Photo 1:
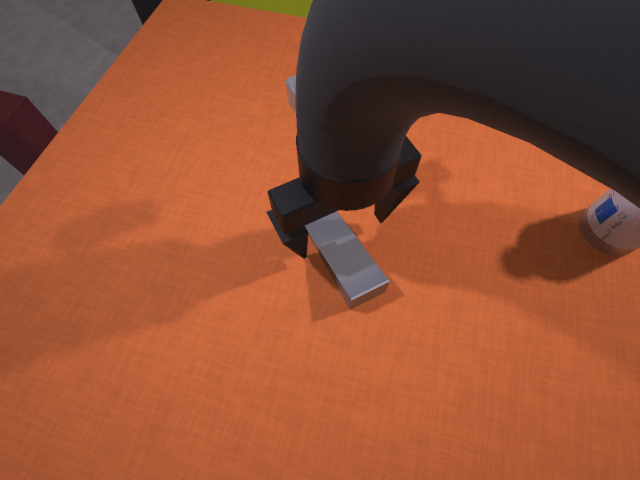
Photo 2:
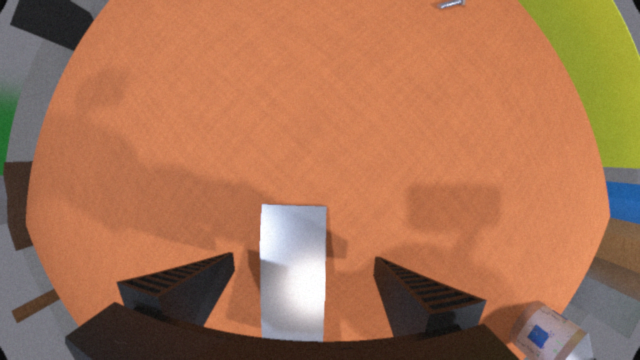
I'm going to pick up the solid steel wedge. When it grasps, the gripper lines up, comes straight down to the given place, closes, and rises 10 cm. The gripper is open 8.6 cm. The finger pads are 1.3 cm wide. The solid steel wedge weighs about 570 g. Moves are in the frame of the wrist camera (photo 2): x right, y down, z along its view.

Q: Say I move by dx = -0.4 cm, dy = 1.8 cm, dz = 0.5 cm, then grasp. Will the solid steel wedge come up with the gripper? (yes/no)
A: yes

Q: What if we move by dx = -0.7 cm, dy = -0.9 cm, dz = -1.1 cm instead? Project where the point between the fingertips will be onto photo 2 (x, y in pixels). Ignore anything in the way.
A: (287, 257)
